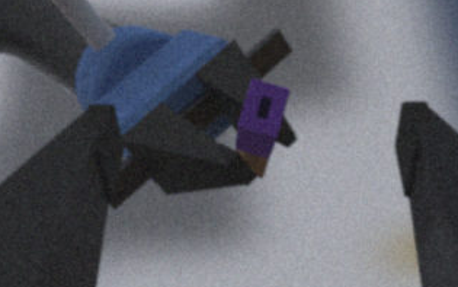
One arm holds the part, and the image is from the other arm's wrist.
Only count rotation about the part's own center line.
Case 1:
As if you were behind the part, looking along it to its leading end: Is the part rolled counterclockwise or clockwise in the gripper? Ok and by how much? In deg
Clockwise, 30 deg
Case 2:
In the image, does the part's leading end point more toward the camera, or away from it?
Toward
